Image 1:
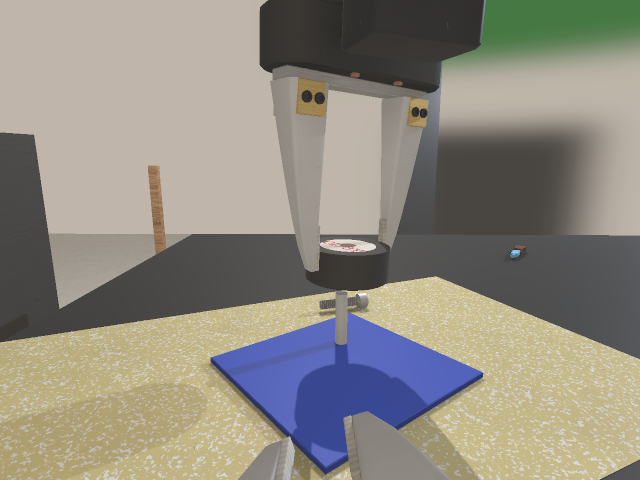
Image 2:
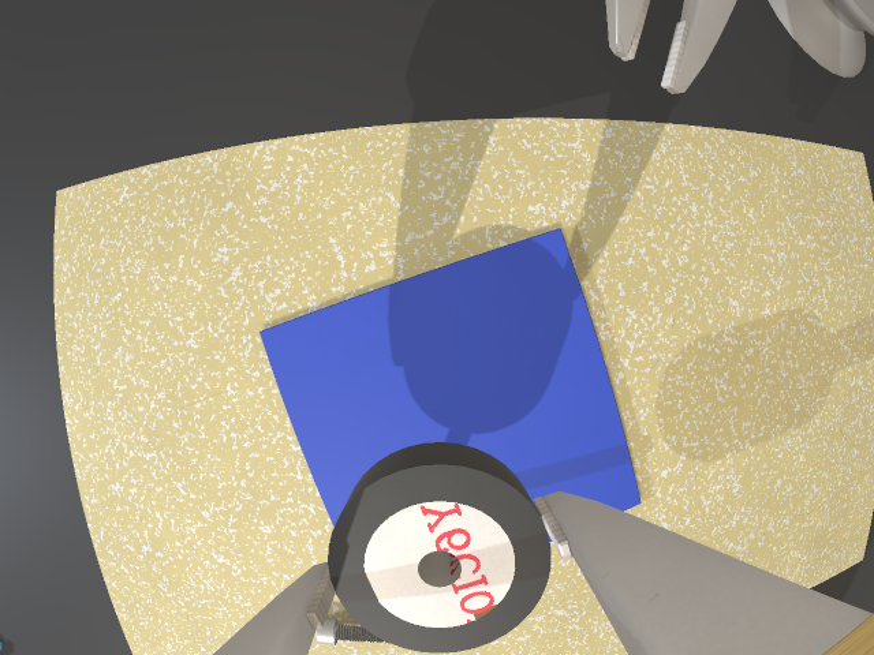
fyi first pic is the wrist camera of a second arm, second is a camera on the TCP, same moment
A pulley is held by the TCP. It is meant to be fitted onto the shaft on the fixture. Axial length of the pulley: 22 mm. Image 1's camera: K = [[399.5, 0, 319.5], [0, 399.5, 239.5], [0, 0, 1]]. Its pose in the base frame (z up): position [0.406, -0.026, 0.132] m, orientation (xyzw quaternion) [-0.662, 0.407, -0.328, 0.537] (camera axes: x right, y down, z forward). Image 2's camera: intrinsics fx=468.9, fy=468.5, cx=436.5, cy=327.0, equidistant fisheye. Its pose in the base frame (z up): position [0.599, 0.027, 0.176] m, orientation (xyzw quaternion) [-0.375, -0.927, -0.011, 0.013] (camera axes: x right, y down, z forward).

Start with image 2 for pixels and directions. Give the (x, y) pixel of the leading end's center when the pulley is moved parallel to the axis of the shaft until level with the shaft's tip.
[437, 513]

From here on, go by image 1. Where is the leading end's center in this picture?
[346, 277]

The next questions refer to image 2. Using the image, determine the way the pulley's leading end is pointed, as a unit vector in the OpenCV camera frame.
[0.00, 0.00, 1.00]

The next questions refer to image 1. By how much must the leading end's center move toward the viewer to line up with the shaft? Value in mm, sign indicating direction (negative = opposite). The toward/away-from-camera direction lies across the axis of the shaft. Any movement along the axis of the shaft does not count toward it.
-9.4

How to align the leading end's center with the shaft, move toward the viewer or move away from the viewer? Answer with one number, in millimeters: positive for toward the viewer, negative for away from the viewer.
-9.4

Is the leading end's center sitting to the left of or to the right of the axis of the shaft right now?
Right

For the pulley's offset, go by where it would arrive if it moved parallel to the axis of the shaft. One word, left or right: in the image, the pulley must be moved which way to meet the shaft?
left

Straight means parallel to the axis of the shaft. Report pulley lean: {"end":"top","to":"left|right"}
{"end":"top","to":"right"}

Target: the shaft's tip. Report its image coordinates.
[341, 293]

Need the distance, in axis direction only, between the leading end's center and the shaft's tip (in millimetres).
14.0 mm

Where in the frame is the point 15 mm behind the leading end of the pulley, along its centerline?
[347, 255]

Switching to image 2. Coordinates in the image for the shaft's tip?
[435, 541]

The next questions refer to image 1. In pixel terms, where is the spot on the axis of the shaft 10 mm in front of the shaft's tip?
[341, 279]

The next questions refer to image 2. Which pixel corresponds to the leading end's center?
[439, 532]

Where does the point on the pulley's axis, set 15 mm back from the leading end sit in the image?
[439, 556]

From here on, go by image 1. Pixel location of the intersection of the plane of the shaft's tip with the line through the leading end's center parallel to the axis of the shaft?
[346, 298]

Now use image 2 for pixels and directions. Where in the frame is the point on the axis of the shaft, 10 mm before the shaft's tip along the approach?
[436, 555]

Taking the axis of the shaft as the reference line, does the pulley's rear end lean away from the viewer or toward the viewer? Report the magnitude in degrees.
Toward, 0.7°
